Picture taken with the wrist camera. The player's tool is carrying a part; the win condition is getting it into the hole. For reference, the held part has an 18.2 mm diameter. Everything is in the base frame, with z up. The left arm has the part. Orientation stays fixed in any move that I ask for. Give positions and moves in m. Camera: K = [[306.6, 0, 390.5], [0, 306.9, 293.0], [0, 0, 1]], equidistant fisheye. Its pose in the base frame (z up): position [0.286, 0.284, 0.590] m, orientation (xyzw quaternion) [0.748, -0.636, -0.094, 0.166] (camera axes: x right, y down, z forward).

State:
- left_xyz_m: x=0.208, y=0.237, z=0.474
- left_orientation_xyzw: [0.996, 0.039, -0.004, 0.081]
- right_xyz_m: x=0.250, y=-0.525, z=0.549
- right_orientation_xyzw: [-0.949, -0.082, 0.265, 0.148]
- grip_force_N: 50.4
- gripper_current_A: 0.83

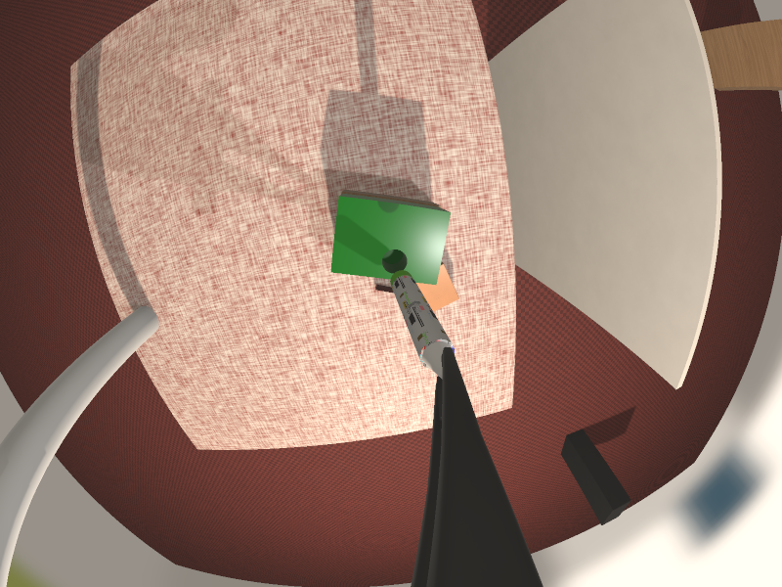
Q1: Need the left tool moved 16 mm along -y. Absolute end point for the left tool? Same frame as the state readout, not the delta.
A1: x=0.208, y=0.221, z=0.474
